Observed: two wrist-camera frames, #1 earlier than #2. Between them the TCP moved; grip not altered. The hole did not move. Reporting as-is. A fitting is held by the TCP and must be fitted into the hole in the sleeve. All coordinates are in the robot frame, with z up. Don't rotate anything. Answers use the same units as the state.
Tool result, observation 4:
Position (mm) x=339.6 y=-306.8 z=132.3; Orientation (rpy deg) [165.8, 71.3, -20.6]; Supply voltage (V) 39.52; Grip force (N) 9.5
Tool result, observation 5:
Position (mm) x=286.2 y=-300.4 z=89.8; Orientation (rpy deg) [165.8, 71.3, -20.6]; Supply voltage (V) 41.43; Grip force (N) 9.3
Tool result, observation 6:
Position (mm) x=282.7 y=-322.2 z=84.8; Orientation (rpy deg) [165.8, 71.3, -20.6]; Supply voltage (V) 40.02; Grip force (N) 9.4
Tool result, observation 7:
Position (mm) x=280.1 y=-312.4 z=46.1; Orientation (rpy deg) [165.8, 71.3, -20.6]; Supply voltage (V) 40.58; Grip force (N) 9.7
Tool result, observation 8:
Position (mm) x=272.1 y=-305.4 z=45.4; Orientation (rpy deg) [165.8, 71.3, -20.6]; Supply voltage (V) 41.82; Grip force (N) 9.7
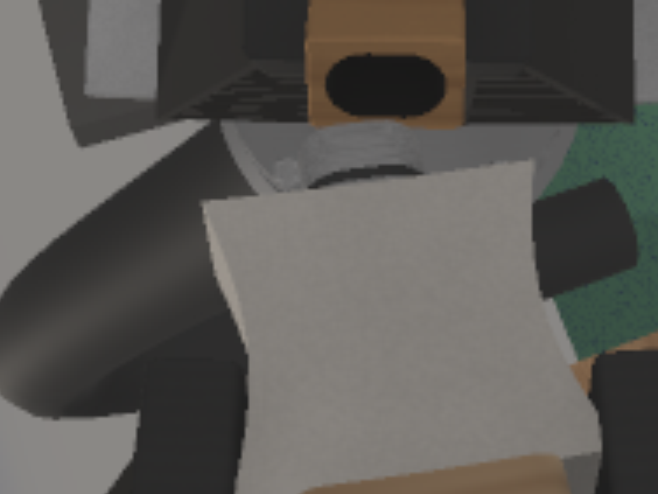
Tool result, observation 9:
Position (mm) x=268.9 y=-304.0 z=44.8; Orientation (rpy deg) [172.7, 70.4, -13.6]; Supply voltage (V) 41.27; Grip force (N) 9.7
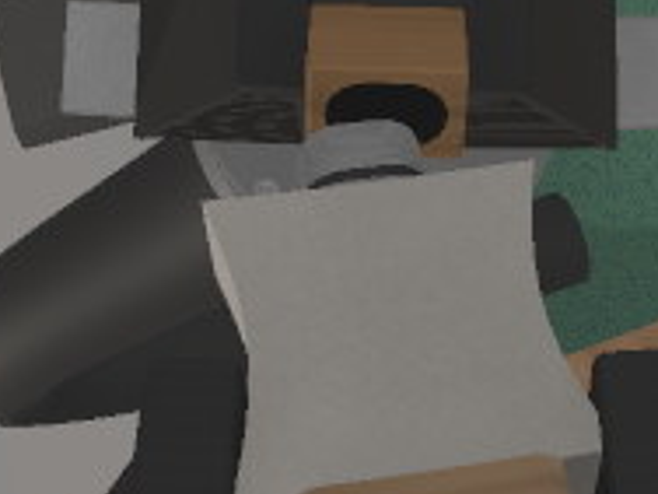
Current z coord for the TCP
44.8 mm

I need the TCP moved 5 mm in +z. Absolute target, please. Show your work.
Now at x=268.9 y=-304.0 z=44.8
Move by x=0.0 y=0.0 z=5.0
x: 268.9 + 0.0 = 268.9
y: -304.0 + 0.0 = -304.0
z: 44.8 + 5.0 = 49.8
=> x=268.9 y=-304.0 z=49.8
